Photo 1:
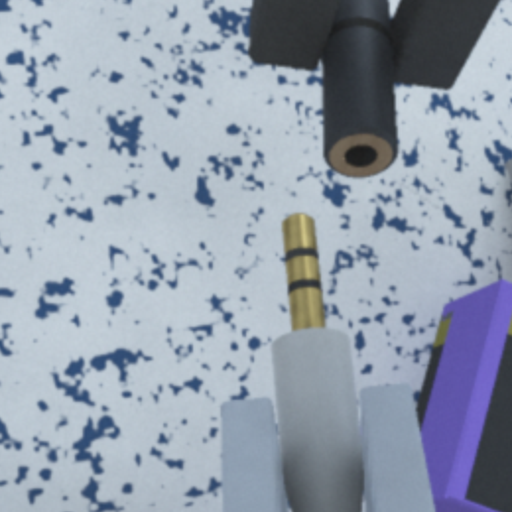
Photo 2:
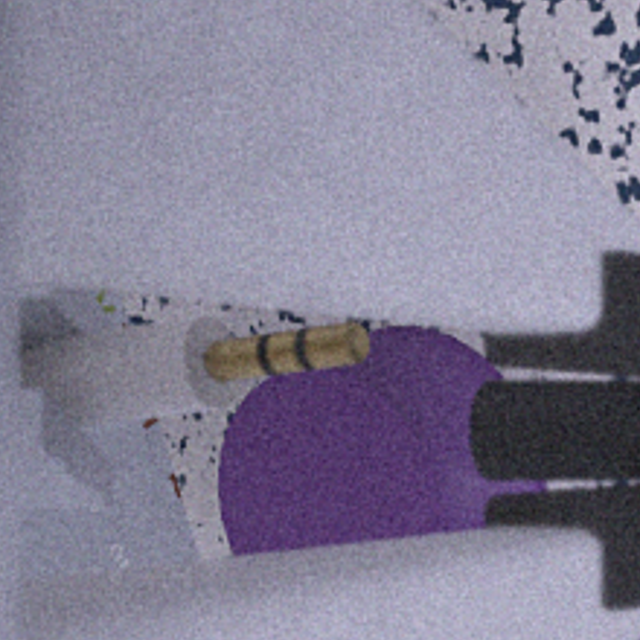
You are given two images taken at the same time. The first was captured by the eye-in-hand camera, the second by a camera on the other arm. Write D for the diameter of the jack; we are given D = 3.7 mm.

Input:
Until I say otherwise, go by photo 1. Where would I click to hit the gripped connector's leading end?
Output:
(297, 218)
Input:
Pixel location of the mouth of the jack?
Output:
(360, 155)
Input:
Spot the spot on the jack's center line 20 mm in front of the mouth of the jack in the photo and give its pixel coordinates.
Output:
(367, 310)
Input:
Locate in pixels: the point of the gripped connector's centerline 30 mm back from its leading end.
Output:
(326, 500)
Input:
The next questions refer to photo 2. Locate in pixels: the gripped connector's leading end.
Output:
(362, 341)
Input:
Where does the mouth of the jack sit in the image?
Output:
(484, 430)
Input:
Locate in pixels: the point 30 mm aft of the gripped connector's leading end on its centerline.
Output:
(51, 385)
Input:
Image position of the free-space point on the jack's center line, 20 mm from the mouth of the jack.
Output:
(252, 430)
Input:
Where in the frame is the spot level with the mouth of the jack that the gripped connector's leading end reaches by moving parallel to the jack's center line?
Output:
(481, 340)
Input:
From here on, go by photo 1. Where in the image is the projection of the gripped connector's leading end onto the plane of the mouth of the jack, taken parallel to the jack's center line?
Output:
(297, 142)
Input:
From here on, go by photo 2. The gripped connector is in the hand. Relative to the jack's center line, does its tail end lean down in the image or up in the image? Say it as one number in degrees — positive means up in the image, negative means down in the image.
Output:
-7
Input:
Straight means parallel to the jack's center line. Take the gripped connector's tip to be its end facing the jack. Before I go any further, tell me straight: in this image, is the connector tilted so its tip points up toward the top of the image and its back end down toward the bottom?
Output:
Yes
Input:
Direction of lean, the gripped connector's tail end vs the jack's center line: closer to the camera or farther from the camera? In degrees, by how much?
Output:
farther, 7°
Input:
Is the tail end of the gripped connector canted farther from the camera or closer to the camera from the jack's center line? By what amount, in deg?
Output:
farther, 7°
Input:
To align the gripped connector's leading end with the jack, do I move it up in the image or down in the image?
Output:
down
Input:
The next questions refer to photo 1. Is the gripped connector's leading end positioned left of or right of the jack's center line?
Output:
left
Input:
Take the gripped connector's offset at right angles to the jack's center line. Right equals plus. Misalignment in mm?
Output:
-6.9 mm
